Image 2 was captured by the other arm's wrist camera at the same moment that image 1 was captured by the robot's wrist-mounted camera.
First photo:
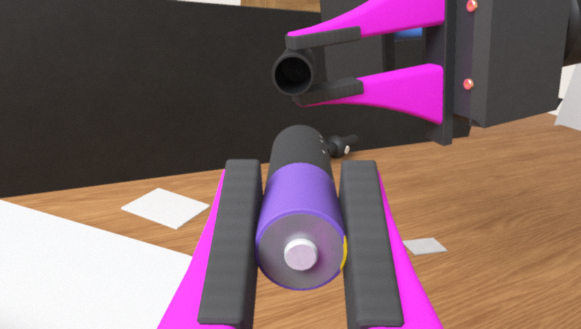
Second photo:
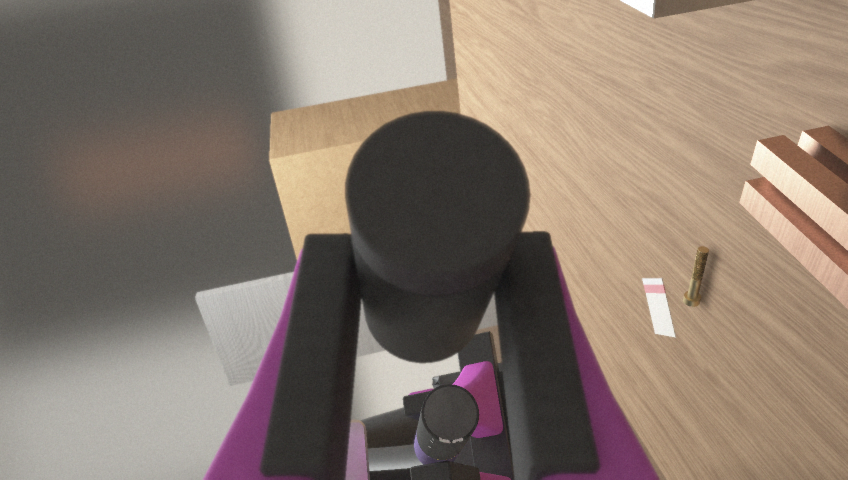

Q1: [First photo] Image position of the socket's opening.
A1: (292, 75)
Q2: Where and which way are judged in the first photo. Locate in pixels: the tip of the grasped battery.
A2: (299, 151)
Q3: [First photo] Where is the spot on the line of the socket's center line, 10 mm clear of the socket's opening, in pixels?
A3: (290, 79)
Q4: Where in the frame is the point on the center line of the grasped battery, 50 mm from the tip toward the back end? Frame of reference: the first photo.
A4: (301, 252)
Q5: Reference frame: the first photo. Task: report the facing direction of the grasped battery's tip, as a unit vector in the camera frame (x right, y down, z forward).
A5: [0.01, -0.34, 0.94]
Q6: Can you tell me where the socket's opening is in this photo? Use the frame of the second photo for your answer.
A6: (423, 305)
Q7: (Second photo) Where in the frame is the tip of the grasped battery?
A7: (450, 412)
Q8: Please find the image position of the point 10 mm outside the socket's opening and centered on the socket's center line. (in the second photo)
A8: (420, 323)
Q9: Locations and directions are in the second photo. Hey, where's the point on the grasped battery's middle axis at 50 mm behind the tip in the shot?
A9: (436, 445)
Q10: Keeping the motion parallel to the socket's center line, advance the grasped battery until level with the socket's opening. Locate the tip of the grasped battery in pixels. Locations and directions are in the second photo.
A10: (487, 344)
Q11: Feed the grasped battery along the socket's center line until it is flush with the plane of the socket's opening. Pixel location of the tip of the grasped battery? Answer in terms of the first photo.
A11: (309, 96)
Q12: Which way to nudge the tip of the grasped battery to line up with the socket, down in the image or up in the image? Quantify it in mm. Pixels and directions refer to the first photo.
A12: up, 9 mm
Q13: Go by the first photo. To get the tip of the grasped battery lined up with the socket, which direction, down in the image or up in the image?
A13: up
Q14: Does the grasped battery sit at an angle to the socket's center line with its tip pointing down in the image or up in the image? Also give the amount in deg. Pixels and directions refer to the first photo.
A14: down, 1°
